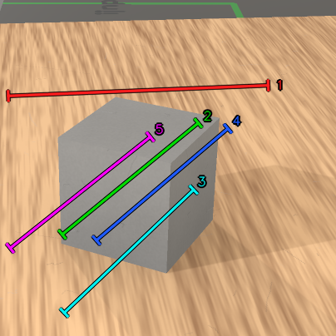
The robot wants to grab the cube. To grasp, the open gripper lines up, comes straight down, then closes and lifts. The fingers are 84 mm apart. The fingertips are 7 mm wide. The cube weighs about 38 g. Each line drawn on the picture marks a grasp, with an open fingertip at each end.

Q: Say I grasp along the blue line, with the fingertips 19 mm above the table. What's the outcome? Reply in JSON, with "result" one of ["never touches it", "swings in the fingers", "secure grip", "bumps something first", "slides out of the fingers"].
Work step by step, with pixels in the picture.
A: Open fingertips: (96, 240) and (227, 128)
Way in: clear.
The fingers overlap it by 16 mm from their tips.
Width at the pads: 34 mm
Once gripped, the pads press on it head-on.
Weight: about 38 g
Center of mass: (139, 181), 9 mm horizontally from the middle of where it's gripped
The pads can hold that.
Answer: {"result": "secure grip"}
